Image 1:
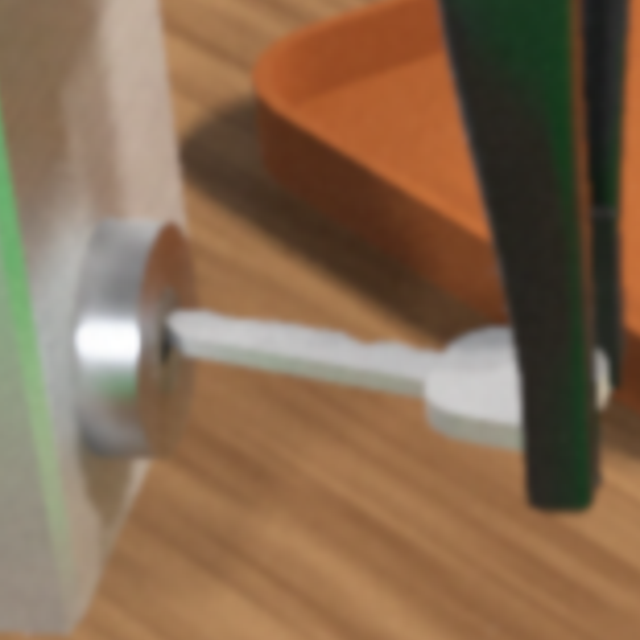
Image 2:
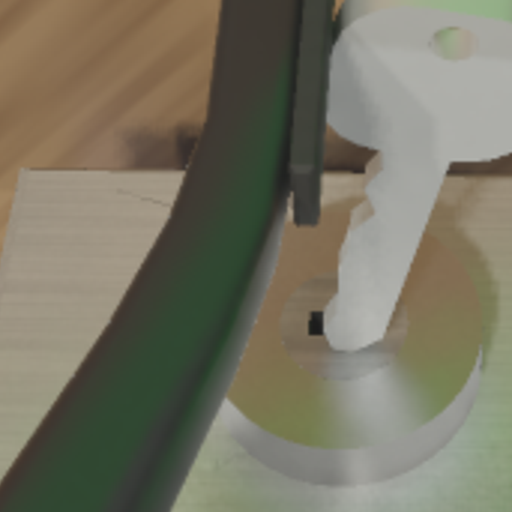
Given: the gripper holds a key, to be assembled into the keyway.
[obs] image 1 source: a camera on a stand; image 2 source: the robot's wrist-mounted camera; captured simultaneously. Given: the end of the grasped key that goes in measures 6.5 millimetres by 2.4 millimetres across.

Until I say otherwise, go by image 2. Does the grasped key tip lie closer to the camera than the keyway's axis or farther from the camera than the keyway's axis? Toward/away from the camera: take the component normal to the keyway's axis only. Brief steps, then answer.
Image 2: tip at [343, 339], keyway at [343, 323]
Image 1: tip at [170, 326], keyway at [168, 341]
Let g be the gap along the axis, d the offset away from image 2's camera, and s the offset to the right in image 2
s ≈ -0.1 mm
In image 2 it looks -1.5 mm out along the axis: 0.55 g + 0.84 d = -1.5
In image 1 it looks 0.2 mm out along the axis: 0.97 g + 0.16 d - 0.2 s = 0.2
Solving: g = 0.5 mm, d = -2.1 mm
Final answer: Closer
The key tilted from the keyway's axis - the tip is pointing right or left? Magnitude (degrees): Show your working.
Tip at [343, 339]
30 mm back along its center line: [409, 152]
If it were straight, that would be at [333, 145]
The difference has a component of 76.2 px right
At about 11.77 px/mm, that's 76.2 / 11.77 = 6.5 mm
Its back end leans asin(6.5 / 30) = 13° that way, so its tip points left
Final answer: Left, 13°
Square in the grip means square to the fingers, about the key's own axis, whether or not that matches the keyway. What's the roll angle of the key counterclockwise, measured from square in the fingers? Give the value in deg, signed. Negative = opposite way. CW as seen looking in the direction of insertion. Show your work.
Across its tip, its midline runs from [333, 338] to [353, 341]
Square in the fingers, that would run from [333, 338] to [353, 341]
So it's rolled about 0°
Final answer: 0
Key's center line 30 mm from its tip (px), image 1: [423, 371]
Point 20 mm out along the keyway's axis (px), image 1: [346, 352]
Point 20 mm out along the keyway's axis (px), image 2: [337, 199]
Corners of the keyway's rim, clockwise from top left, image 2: [309, 311], [379, 312], [378, 336], [308, 335]
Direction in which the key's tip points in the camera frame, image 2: [-0.22, 0.69, 0.69]
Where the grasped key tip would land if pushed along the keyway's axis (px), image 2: [343, 342]
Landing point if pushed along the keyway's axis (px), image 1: [165, 325]
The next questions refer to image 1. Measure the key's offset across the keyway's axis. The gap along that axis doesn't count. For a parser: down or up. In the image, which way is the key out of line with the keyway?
up
